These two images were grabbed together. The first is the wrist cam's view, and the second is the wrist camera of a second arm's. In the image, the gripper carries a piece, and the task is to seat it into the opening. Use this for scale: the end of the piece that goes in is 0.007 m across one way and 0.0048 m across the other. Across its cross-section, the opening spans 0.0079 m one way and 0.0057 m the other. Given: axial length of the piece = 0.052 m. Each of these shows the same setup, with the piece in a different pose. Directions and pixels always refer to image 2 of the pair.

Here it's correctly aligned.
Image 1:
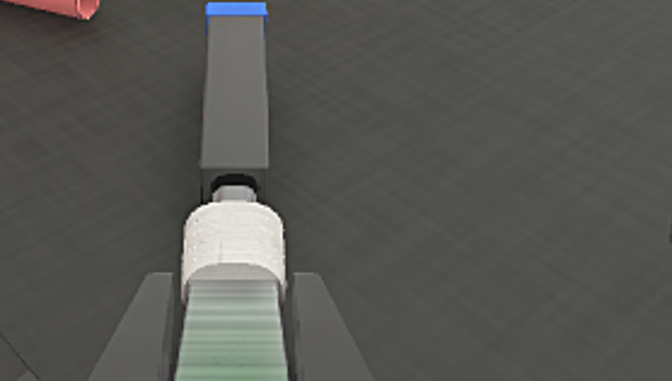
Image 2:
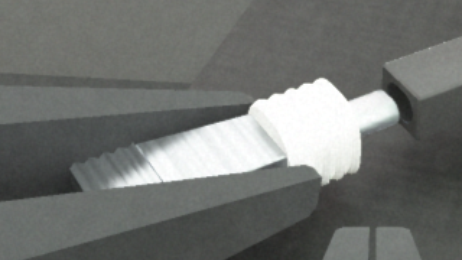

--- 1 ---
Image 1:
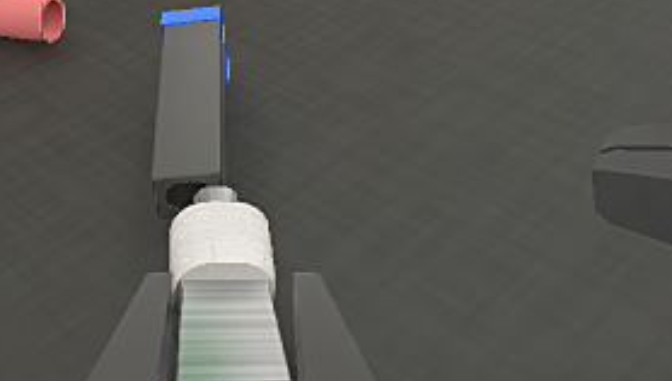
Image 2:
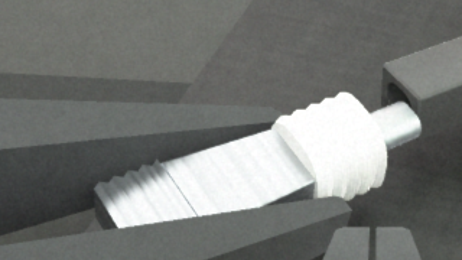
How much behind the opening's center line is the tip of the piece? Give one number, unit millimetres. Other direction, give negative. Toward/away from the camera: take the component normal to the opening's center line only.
-3.1
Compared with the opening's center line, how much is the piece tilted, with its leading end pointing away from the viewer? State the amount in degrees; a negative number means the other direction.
2
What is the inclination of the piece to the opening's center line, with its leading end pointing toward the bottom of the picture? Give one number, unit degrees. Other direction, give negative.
-2

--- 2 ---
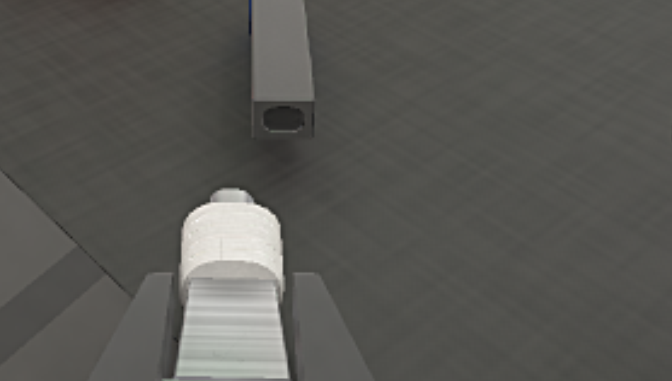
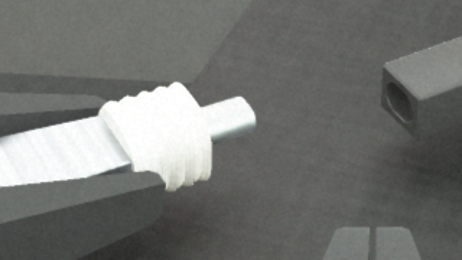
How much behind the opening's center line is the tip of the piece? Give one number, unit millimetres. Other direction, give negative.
6.4
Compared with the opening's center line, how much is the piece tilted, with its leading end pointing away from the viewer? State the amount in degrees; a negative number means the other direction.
2
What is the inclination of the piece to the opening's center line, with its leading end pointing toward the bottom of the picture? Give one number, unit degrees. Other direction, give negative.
2
